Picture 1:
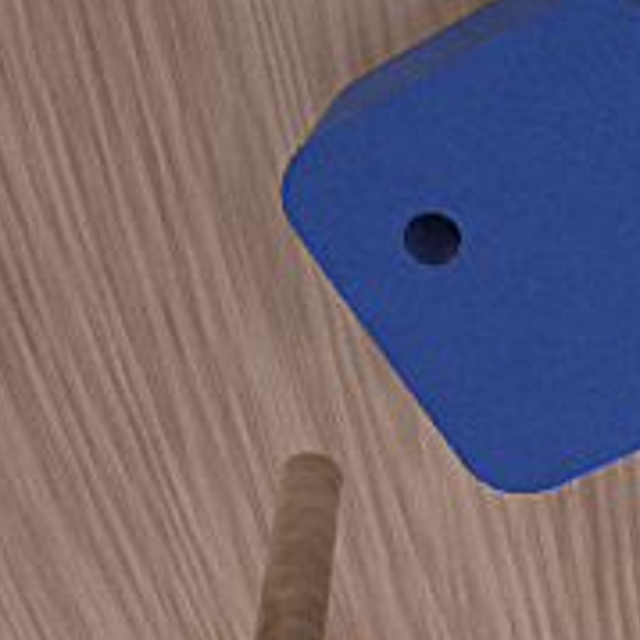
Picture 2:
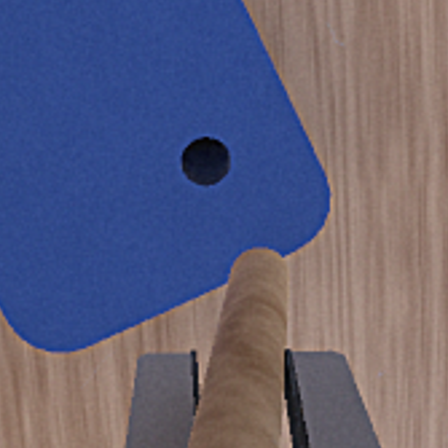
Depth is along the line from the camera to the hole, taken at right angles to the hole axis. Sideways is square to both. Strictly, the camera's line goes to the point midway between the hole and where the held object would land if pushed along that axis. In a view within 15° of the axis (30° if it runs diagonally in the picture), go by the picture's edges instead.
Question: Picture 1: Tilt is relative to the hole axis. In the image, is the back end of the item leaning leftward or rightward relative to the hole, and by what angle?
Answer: Rightward, 9°

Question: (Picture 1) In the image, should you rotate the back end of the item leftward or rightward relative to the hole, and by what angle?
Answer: Leftward, 9°

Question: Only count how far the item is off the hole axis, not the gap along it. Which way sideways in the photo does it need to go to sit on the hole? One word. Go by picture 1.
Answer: right

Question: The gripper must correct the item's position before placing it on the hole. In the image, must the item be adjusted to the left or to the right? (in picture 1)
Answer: To the right

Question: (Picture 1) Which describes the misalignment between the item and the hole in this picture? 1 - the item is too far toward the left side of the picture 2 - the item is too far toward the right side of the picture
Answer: 1

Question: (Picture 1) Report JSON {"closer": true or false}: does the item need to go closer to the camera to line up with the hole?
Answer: {"closer": true}

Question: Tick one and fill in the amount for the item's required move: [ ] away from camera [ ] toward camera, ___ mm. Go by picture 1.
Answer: Toward camera, 4 mm

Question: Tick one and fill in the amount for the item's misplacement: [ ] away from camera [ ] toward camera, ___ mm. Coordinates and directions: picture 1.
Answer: Away from camera, 4 mm
